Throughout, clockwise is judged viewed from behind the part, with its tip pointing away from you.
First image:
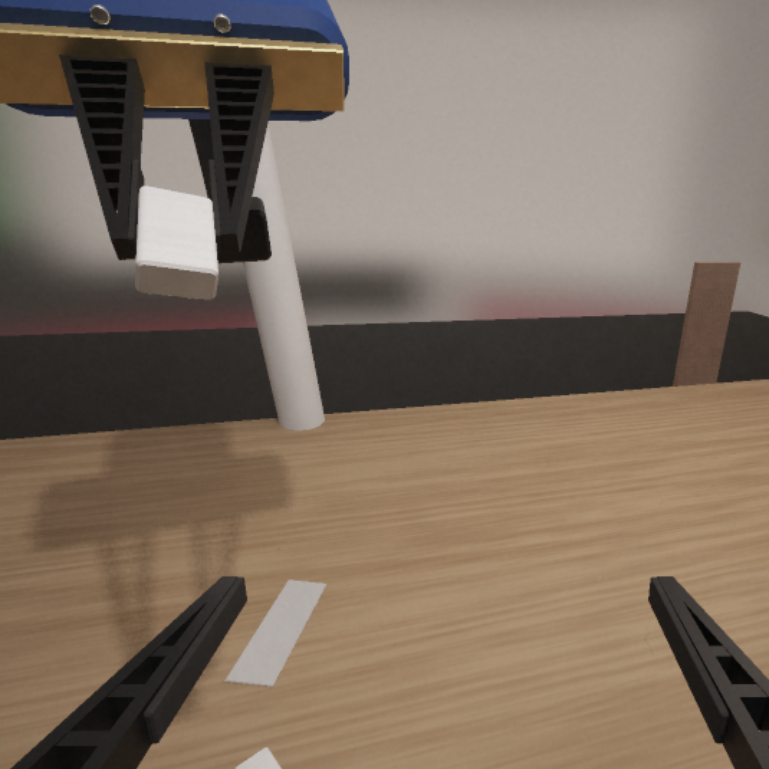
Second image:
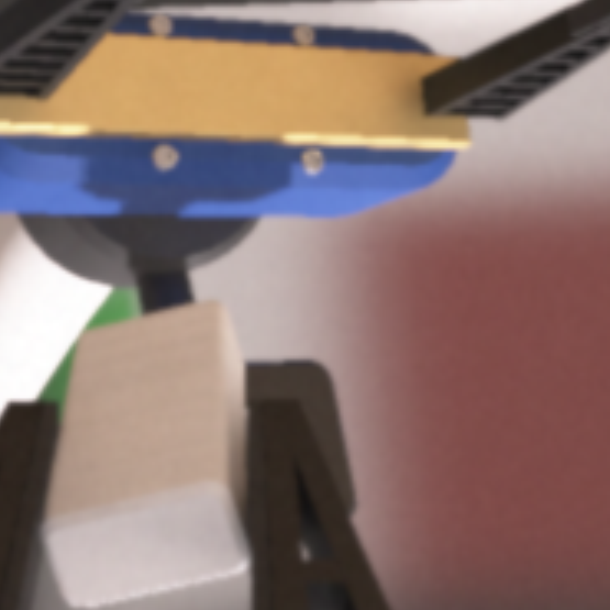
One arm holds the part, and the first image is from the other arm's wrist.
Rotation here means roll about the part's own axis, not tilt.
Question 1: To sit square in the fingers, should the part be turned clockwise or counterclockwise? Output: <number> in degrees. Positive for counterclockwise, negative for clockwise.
-15.6

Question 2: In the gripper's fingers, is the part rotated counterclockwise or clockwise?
counterclockwise
